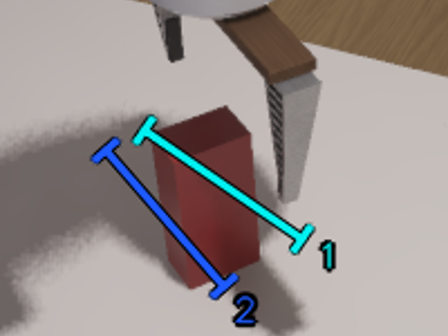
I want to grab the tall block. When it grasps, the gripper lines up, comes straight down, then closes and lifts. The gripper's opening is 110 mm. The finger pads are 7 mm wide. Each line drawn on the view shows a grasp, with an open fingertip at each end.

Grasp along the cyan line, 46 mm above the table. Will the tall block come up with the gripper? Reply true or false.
true
